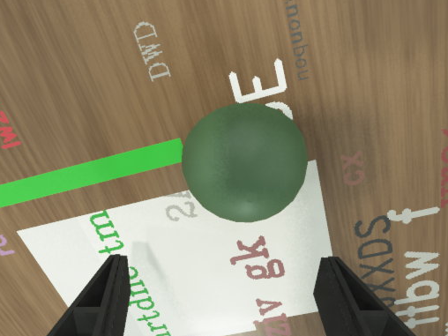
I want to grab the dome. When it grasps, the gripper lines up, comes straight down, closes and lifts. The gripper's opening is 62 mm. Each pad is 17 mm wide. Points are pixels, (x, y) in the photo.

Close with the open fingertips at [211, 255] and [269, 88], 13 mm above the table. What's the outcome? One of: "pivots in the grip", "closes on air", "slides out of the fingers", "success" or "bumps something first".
slides out of the fingers
